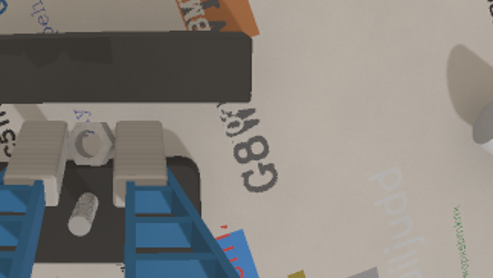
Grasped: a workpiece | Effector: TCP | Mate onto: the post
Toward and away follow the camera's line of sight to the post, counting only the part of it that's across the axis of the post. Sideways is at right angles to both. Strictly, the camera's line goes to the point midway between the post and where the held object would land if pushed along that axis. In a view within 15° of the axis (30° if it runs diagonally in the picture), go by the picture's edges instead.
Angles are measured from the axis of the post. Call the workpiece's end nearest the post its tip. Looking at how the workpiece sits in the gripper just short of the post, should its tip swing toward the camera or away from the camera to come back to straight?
Its tip should swing 7.7° toward the camera.
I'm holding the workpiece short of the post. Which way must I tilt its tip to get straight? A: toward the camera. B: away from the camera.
A
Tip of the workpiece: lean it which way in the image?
Left
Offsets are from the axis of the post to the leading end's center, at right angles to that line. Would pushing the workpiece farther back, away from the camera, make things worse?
No
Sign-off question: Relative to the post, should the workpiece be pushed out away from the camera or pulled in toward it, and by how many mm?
Out away from the camera, 25 mm
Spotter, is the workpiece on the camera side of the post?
Yes
